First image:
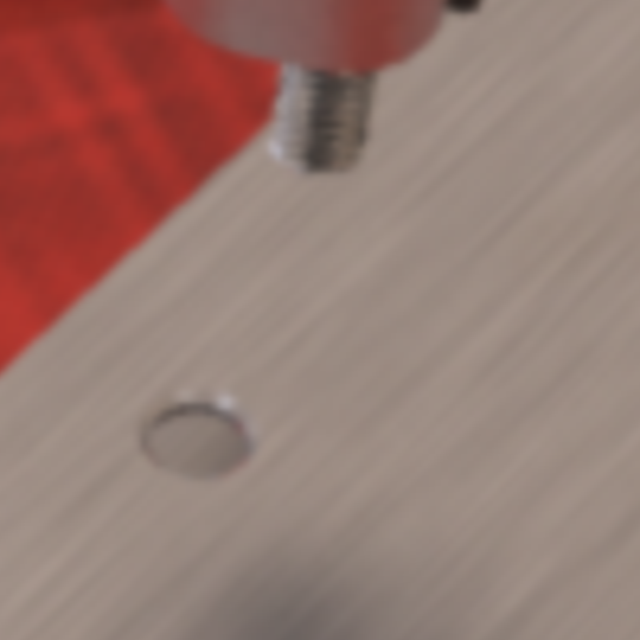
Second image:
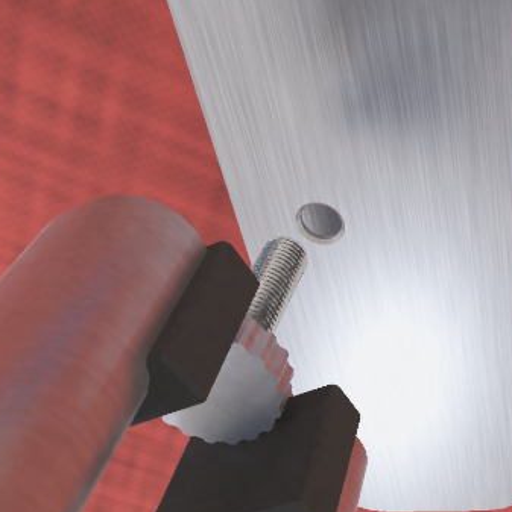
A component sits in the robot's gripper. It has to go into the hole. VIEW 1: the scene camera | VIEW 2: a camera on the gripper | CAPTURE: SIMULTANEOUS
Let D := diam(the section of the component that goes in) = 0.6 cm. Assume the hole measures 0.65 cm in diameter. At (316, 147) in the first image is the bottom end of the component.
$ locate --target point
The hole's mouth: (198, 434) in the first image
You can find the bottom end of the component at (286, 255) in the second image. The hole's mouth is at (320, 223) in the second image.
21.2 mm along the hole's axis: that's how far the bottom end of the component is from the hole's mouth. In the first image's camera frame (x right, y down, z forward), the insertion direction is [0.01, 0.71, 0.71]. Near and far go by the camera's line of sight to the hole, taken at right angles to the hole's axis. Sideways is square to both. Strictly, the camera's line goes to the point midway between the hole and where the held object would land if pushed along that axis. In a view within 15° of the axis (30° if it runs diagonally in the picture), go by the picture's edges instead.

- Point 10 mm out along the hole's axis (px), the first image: (207, 328)
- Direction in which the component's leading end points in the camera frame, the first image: [-0.06, 0.75, 0.66]
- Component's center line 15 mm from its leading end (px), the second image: (253, 315)
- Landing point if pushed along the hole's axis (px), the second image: (321, 178)
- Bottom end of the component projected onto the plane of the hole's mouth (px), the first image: (294, 377)
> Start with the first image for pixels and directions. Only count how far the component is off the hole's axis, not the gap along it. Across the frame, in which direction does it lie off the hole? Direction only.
right
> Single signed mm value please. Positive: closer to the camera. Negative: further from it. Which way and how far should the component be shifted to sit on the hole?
5.6
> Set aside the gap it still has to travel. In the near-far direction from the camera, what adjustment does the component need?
Move it nearer the camera.
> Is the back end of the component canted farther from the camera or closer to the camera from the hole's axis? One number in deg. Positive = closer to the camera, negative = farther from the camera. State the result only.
-4
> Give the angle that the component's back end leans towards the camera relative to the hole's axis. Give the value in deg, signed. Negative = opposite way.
-4
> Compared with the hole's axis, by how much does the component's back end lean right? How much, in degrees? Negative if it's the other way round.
4
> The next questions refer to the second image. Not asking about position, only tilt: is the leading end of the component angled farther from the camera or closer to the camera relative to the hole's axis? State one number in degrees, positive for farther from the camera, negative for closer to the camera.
5
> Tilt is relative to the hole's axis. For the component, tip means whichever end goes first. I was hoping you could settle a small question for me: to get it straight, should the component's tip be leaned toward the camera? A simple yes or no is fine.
Yes
